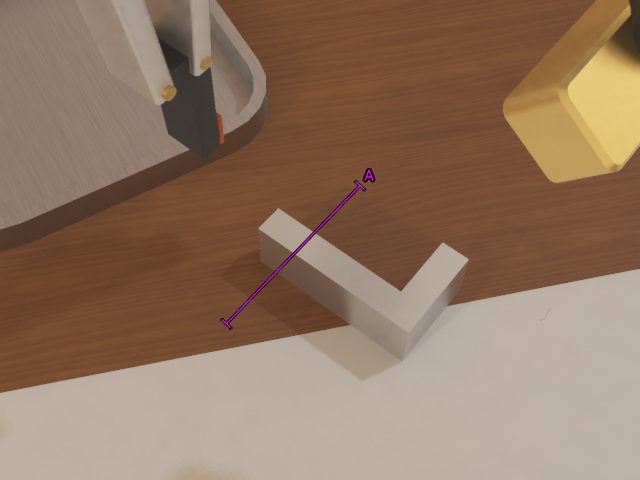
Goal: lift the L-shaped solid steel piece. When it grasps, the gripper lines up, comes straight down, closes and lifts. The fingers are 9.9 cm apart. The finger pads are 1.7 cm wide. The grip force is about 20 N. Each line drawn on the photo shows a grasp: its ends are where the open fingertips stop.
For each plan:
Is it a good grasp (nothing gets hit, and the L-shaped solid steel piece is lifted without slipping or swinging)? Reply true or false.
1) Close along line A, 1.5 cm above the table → true
